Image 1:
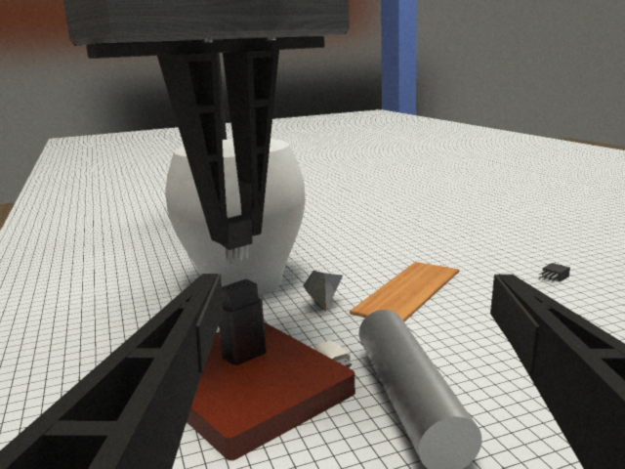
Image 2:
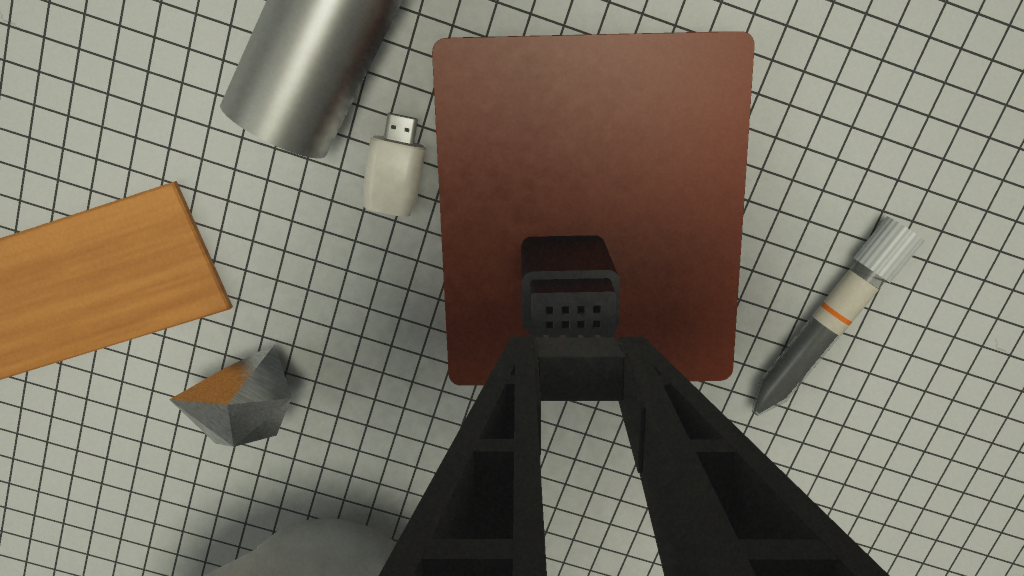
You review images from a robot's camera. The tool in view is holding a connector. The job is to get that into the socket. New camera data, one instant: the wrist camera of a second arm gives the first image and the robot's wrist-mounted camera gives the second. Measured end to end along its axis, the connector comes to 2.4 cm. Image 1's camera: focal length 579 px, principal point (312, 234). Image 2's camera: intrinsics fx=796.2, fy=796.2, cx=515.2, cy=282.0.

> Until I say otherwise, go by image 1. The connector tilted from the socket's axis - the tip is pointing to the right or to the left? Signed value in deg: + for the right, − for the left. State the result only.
-3.9
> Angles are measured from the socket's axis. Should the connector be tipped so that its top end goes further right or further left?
left
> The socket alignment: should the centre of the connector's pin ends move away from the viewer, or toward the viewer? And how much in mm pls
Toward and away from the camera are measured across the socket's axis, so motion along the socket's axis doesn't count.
toward, 1.3 mm
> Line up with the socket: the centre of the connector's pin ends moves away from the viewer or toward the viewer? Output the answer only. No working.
toward
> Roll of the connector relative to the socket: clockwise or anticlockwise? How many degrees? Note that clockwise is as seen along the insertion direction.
clockwise, 1.2°
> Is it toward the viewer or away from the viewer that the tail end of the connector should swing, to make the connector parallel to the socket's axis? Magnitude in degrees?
away, 7.3°
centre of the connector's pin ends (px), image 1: (237, 259)
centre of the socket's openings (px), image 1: (238, 286)
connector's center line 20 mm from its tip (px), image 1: (236, 226)
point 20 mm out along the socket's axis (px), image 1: (234, 252)
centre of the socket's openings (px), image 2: (573, 317)
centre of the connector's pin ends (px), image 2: (571, 346)
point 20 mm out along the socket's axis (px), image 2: (580, 352)
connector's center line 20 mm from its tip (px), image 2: (579, 372)
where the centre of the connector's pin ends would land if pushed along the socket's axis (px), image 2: (567, 320)
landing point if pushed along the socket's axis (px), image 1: (239, 285)
